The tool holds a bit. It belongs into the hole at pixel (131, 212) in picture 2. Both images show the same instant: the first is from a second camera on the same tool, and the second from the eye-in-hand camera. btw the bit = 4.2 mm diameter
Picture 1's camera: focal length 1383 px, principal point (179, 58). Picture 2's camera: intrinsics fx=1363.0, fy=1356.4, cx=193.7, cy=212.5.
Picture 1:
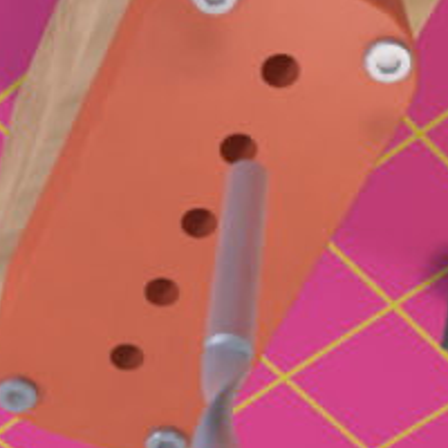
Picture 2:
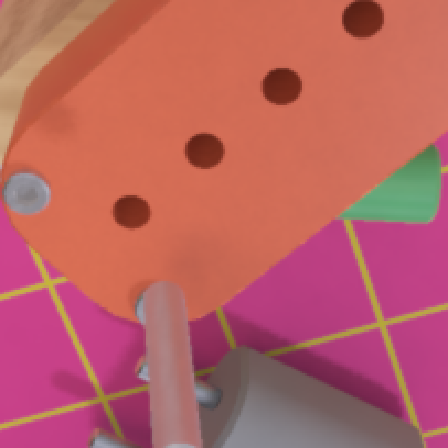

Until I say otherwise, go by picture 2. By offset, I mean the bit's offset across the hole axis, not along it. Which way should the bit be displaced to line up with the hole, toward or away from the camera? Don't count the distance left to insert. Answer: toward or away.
away

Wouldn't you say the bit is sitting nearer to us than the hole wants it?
Yes

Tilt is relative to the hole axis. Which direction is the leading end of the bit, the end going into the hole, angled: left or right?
left

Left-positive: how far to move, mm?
4.3 mm
